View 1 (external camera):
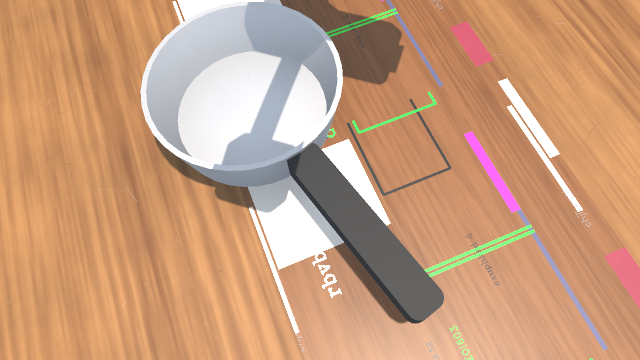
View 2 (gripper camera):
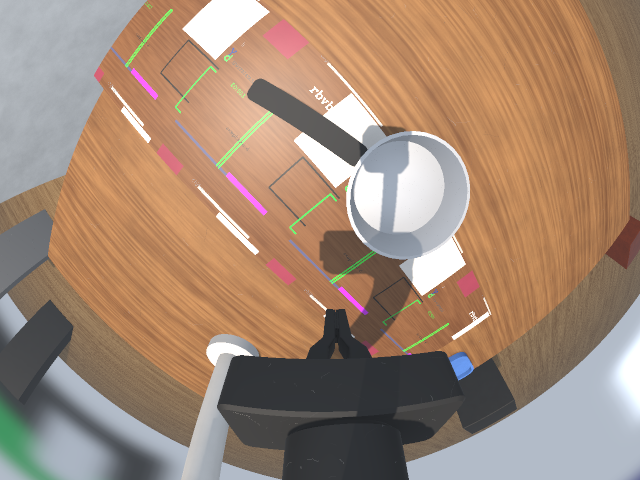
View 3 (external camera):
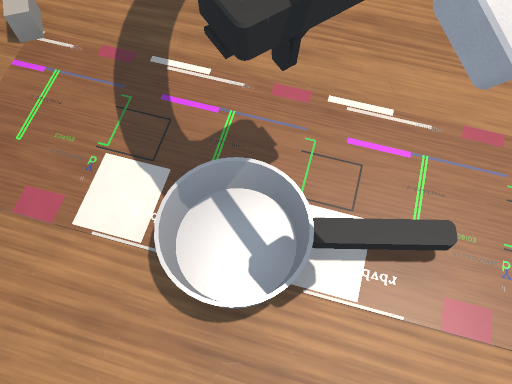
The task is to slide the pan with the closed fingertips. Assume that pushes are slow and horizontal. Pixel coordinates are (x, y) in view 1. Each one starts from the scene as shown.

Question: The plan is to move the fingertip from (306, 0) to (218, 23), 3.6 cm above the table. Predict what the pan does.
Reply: It slides, and turns counterclockwise by about 30° (seen from above).

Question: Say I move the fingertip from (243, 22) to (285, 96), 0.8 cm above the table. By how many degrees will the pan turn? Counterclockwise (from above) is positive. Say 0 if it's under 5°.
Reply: -29

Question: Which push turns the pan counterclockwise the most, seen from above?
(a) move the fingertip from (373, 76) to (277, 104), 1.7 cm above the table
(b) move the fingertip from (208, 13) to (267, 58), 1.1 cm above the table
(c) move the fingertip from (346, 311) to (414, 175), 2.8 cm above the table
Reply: (c)
